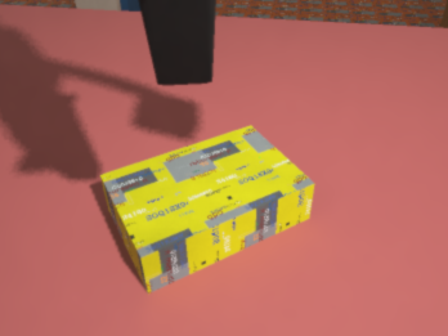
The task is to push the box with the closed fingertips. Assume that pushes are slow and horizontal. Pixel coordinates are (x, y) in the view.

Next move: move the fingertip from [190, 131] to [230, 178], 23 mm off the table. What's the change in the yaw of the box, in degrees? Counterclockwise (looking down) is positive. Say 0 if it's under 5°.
-29
